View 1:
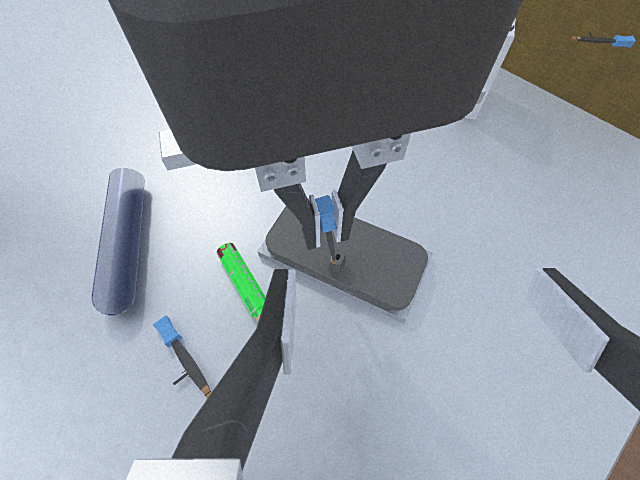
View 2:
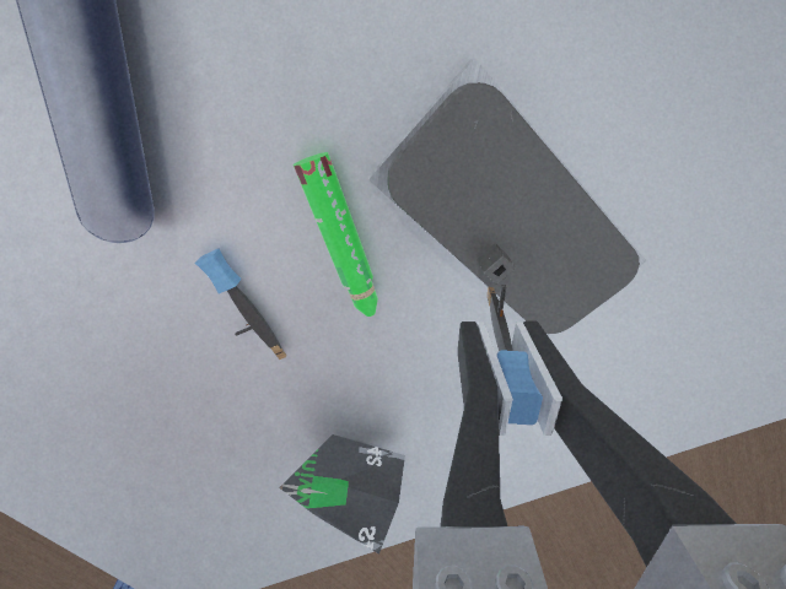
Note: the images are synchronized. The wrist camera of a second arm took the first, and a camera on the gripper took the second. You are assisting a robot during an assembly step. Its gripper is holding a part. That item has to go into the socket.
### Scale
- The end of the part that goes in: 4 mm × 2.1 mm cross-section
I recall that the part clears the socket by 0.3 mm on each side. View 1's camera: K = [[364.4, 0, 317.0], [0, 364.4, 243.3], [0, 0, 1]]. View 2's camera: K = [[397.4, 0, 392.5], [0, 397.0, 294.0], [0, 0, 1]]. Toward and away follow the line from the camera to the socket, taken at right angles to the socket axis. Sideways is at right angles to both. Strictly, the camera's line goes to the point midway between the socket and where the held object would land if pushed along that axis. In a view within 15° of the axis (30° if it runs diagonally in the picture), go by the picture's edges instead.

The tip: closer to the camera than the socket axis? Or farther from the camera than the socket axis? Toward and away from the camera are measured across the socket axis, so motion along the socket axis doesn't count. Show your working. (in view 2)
View 2: tip at (490,291), socket at (500,270)
View 1: tip at (333,261), socket at (337,257)
Let g be the gap along the axis, d the offset away from view 2's camera, and s the offset to the right in view 2
s ≈ -6.4 mm
In view 2 it looks 4.7 mm out along the axis: 0.5 g + 0.86 d + 0.04 s = 4.7
In view 1 it looks -2.7 mm out along the axis: 0.46 g - 0.53 d + 0.71 s = -2.7
Solving: g = 6.4 mm, d = 2.1 mm
=> Farther

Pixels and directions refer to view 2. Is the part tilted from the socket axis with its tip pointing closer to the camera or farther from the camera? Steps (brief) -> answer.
Tip at (490,291)
50 mm back along its center line: (515,382)
If it were straight, that would be at (536,386)
The difference has a component of 10.9 px closer to the camera
At about 2.95 px/mm, that's 10.9 / 2.95 = 3.7 mm
Its rear end leans asin(3.7 / 50) = 4° that way, so its tip points farther from the camera
=> Farther

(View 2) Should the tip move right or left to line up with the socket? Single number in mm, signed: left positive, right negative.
-6.4

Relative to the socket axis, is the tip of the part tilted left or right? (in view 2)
Right

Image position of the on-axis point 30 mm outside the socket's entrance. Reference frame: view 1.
(340,232)

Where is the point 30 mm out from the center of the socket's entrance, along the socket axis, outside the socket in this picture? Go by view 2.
(525,313)

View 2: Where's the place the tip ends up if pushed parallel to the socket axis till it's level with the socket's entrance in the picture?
(486,283)

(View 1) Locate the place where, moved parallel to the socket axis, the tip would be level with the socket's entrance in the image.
(333,265)
